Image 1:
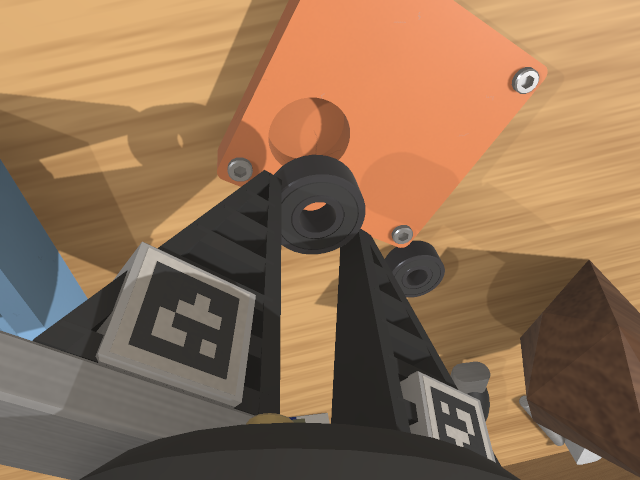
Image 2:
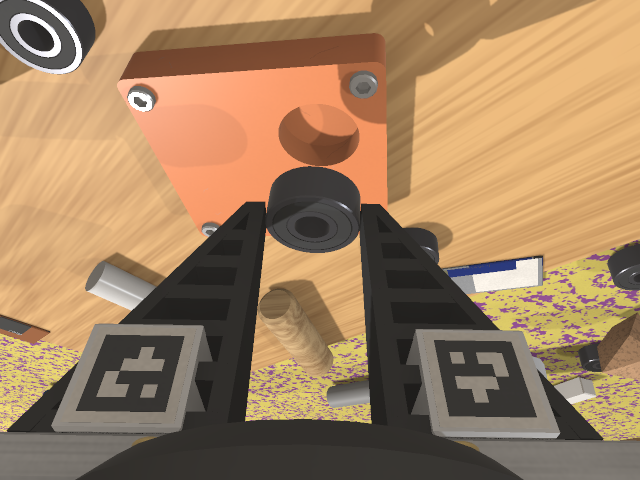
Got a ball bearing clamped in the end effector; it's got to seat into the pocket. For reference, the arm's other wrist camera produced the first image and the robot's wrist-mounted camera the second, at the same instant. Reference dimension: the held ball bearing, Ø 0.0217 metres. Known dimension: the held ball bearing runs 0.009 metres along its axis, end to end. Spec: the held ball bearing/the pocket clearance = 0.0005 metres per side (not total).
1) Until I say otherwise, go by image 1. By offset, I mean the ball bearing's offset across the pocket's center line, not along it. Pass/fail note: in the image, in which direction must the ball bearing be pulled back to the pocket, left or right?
Right
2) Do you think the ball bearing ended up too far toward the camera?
No
